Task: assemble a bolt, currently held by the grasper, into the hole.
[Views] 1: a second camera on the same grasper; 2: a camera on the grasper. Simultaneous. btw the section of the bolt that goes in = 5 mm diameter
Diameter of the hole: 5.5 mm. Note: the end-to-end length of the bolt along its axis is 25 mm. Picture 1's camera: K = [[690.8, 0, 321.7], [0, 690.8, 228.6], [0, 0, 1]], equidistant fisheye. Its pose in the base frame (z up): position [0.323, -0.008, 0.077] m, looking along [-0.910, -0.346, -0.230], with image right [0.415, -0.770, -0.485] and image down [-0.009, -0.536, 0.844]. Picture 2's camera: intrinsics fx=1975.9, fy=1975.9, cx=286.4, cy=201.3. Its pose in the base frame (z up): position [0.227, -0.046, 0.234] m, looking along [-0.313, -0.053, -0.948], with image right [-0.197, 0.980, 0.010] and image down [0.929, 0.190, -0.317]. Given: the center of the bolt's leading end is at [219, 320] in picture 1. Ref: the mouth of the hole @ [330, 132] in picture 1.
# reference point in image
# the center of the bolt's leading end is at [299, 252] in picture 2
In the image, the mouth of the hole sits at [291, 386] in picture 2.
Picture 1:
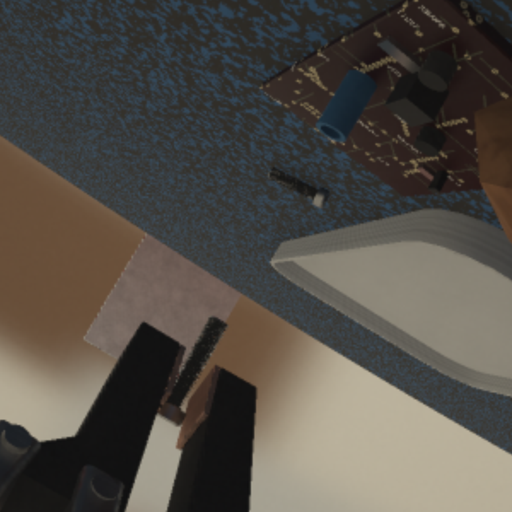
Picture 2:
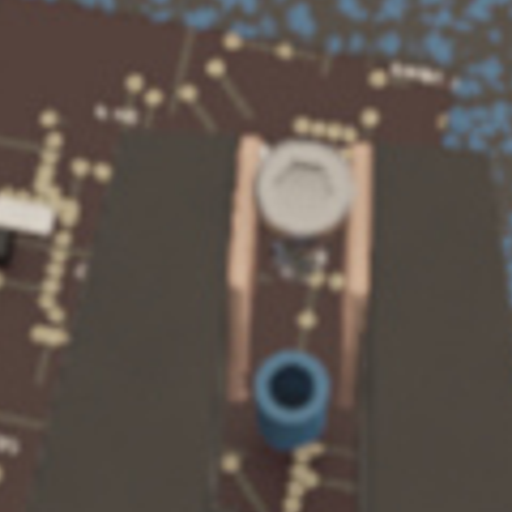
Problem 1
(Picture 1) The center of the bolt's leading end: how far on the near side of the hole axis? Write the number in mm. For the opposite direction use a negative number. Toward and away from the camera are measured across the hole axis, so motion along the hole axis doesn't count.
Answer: 0.0
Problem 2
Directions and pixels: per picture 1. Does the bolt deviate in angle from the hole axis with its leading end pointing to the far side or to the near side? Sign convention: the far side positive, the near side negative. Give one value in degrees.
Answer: +6
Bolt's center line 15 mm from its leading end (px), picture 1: [185, 379]
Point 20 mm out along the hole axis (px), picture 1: [288, 203]
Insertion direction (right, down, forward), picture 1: [0.48, -0.84, 0.23]
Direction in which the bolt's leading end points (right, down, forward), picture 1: [0.45, -0.83, 0.33]
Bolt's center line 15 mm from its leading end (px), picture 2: [301, 216]
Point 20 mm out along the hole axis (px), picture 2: [294, 341]
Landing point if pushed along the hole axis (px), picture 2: [291, 386]
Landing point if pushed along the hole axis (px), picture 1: [330, 132]
